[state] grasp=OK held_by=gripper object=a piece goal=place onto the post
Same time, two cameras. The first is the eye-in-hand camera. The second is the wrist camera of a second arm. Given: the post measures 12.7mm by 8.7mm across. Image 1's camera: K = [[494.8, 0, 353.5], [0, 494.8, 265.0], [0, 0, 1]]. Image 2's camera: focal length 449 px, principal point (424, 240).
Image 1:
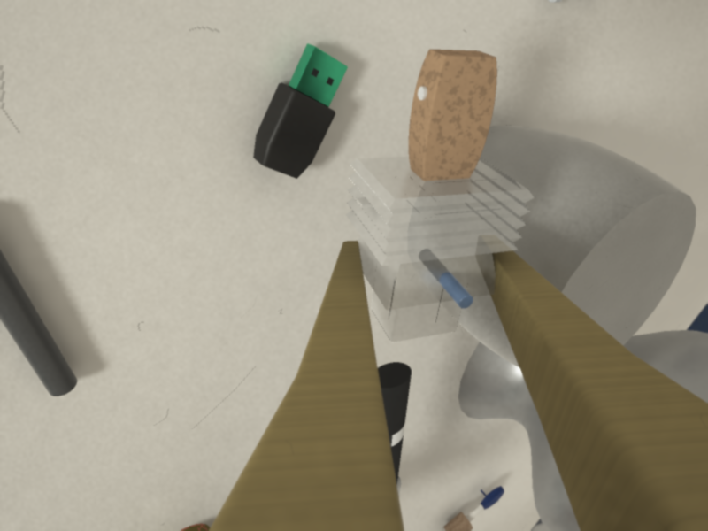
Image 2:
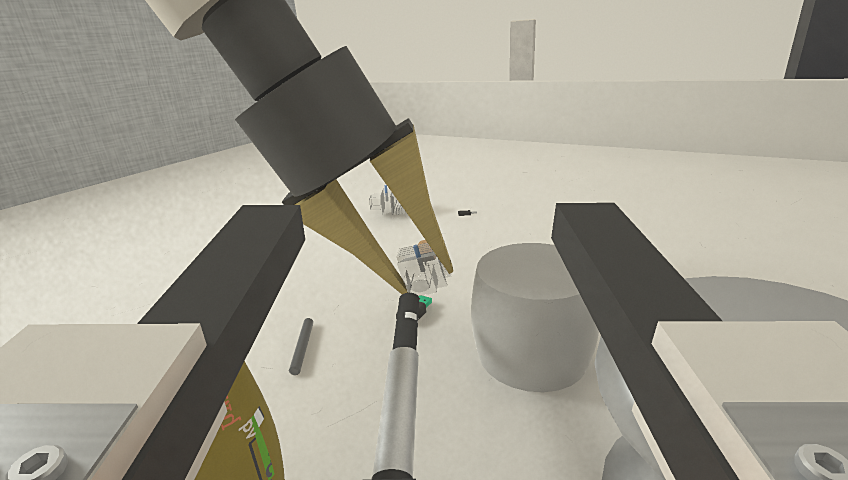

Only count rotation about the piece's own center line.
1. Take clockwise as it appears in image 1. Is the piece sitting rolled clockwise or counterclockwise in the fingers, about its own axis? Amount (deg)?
16° counterclockwise

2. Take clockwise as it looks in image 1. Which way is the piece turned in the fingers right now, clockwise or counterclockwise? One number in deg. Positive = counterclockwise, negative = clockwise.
16
